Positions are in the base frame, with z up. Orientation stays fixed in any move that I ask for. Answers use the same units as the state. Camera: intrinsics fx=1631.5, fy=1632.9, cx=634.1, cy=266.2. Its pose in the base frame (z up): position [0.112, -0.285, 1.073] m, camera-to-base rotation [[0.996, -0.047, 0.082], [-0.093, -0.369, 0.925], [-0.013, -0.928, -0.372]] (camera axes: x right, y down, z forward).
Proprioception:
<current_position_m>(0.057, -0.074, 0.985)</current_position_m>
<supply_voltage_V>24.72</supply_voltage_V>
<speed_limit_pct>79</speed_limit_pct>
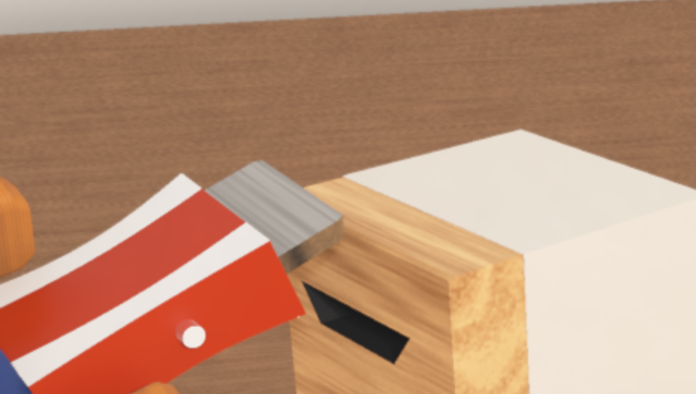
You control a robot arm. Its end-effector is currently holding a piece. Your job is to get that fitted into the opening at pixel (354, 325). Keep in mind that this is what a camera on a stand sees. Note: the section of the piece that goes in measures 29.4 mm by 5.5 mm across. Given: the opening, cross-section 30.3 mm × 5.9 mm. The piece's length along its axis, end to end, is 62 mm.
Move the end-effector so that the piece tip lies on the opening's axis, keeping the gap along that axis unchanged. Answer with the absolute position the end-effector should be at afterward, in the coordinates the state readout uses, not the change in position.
(0.058, -0.076, 0.965)
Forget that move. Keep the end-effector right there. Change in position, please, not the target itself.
(0.000, 0.000, 0.000)
